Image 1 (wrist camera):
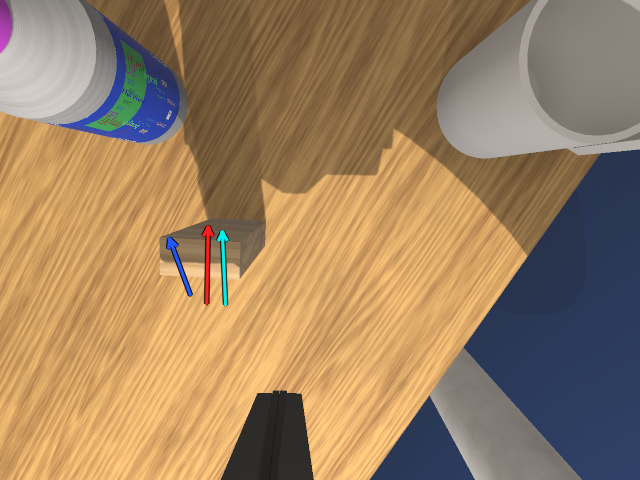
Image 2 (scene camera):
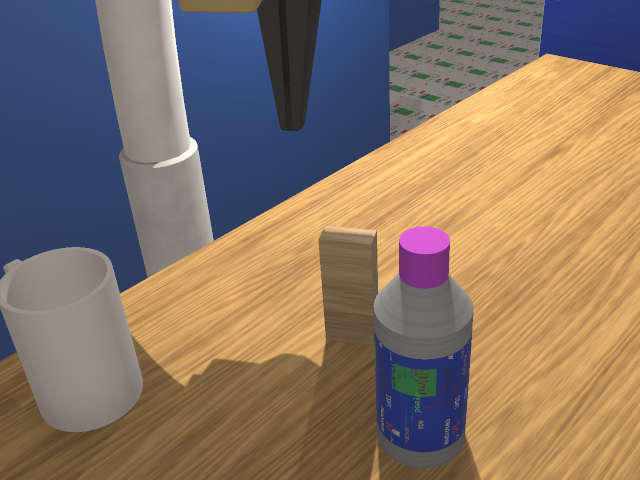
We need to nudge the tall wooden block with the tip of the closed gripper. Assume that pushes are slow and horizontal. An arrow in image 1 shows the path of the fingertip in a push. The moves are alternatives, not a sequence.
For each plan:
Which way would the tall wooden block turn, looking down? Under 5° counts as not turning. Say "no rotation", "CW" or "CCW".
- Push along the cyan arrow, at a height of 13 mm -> CW
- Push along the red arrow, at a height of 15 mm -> CW
